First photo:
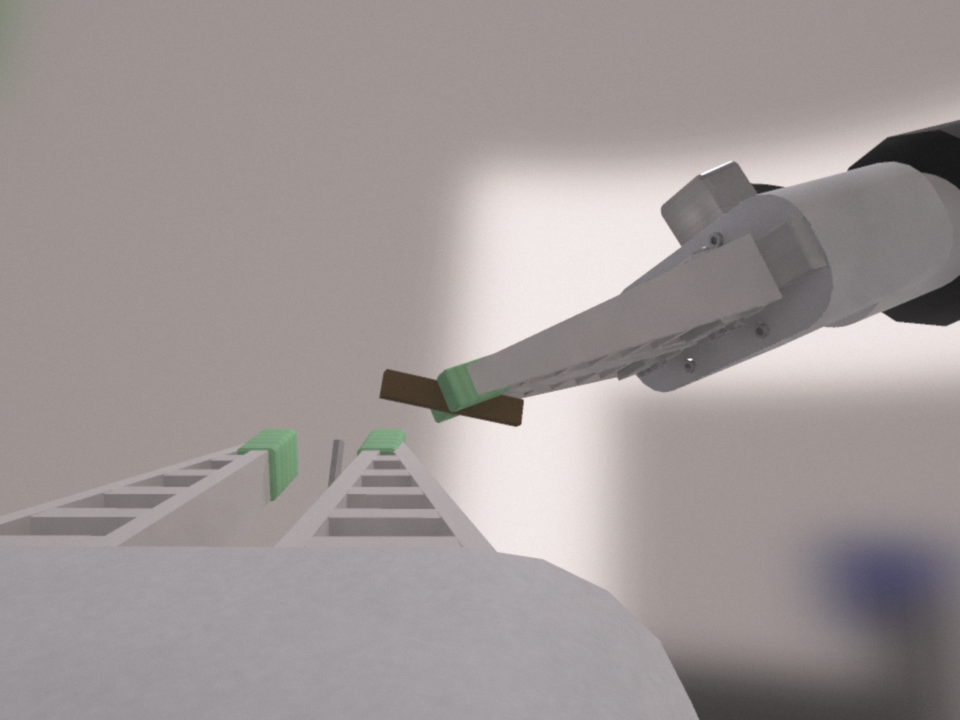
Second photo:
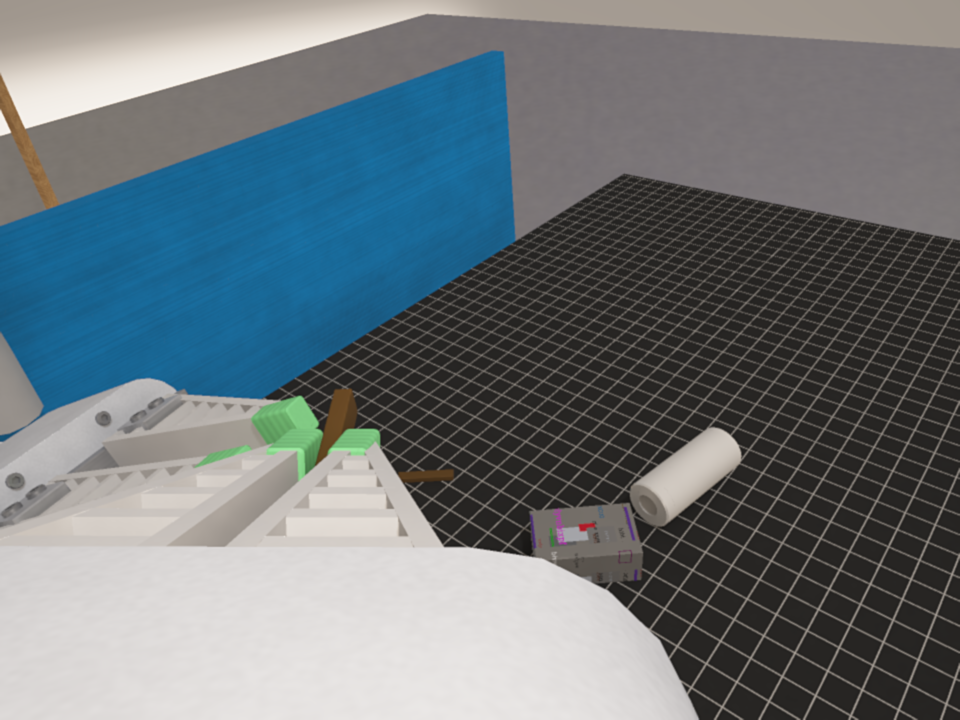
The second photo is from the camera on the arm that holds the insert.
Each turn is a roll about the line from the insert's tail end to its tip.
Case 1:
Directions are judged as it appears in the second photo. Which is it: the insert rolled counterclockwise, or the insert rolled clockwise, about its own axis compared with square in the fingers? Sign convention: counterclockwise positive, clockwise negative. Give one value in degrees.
4
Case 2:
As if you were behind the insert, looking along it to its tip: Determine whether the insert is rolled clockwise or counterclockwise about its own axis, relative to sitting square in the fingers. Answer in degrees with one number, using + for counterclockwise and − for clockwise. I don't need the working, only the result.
4
